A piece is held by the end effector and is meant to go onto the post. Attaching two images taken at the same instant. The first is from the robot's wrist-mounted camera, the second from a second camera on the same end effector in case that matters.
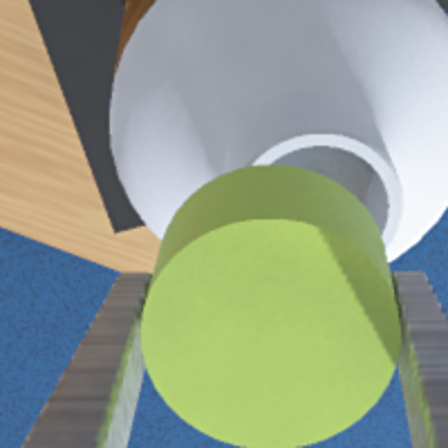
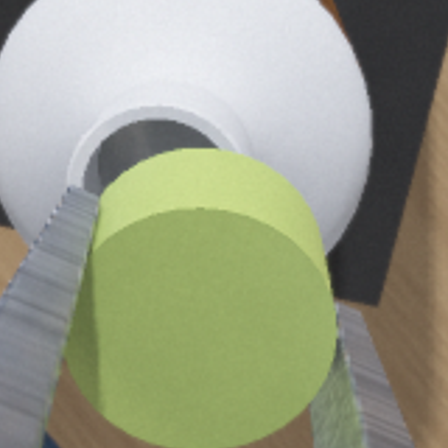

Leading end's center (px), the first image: (272, 271)
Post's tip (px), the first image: (317, 212)
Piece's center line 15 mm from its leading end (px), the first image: (271, 329)
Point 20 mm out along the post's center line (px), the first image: (336, 286)
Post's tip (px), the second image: (158, 193)
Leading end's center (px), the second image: (201, 261)
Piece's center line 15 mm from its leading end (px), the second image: (199, 324)
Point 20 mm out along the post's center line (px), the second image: (141, 243)
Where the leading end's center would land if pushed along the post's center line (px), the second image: (209, 219)
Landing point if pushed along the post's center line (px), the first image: (263, 213)
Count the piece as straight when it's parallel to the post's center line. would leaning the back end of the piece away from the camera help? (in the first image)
yes
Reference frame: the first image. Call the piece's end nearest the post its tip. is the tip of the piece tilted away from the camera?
yes
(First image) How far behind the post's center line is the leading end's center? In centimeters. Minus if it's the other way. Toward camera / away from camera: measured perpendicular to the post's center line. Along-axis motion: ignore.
-0.15
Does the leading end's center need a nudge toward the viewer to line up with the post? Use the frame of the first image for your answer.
No
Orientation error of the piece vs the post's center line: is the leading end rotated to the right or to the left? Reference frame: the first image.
Right
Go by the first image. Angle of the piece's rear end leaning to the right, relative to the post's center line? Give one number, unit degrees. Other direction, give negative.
-4
